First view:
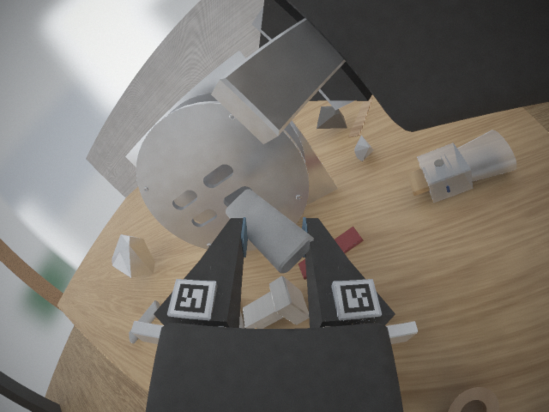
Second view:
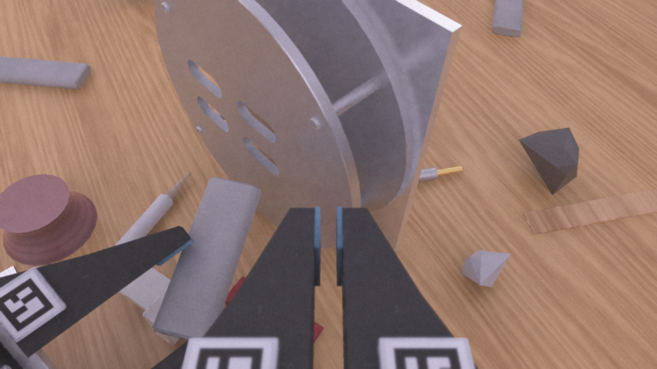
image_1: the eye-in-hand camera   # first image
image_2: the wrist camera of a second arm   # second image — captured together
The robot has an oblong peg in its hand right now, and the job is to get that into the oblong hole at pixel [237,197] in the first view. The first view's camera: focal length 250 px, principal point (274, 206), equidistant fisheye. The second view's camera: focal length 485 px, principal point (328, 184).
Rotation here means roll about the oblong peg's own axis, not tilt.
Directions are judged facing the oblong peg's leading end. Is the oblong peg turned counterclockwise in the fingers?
No
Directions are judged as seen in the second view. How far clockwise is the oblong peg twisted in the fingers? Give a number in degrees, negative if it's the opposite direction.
-33
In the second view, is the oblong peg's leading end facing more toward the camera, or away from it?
Away
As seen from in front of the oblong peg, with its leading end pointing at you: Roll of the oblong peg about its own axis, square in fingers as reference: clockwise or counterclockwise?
Clockwise
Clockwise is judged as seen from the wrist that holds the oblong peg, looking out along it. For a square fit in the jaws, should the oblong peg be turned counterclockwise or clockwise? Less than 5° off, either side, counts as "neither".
Clockwise
